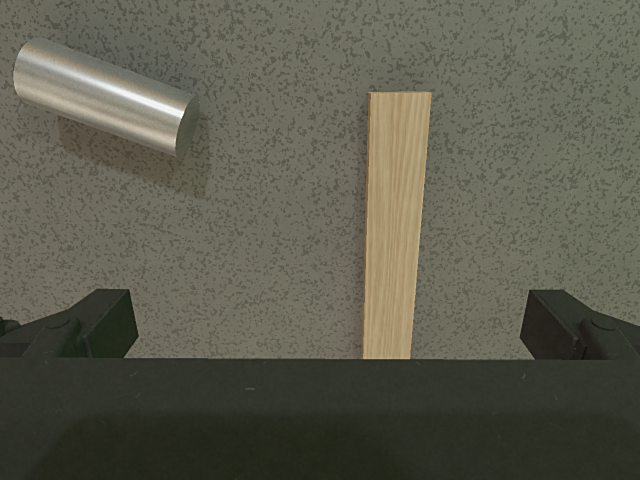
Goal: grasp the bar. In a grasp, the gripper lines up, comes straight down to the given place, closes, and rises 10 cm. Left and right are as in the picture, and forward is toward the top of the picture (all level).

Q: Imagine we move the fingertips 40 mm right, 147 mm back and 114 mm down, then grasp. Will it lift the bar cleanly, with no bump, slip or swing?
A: Yes

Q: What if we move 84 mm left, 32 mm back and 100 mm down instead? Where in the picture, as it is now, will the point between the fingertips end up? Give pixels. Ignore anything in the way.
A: (167, 261)

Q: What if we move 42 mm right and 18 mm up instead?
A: (508, 356)

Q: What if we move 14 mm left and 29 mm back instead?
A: (280, 396)
